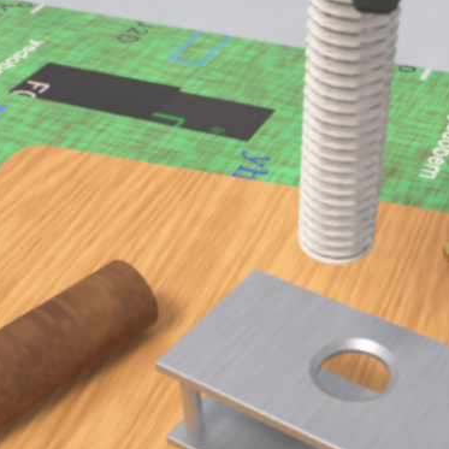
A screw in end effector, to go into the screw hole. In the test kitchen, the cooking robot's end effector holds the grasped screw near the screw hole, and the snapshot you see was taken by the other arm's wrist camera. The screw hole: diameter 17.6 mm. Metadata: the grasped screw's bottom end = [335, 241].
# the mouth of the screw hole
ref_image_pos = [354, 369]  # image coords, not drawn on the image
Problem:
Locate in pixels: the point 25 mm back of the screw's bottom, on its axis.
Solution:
[343, 140]
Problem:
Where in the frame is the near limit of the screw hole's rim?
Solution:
[353, 395]
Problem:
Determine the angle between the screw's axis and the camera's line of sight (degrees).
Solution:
50
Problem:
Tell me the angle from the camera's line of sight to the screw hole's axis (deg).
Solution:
46
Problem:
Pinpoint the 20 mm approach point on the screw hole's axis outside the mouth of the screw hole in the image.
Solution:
[356, 305]
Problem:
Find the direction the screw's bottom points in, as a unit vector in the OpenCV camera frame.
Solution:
[-0.01, 0.73, 0.68]
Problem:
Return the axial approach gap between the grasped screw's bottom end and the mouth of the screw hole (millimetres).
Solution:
42.1
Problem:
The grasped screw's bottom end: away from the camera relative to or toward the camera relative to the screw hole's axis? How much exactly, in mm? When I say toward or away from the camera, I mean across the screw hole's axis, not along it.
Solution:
5.4 mm toward
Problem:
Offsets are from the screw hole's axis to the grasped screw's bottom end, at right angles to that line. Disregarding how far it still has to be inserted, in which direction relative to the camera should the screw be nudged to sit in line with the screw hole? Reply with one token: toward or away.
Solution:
away
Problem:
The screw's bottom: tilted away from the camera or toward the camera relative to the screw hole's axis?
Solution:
Away
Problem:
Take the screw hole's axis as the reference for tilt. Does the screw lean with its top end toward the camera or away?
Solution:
toward
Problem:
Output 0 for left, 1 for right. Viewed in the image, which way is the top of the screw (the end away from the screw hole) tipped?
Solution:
1
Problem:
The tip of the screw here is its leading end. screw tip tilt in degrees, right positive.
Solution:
-3
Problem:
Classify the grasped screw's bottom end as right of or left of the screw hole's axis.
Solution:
Left
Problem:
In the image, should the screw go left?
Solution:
No
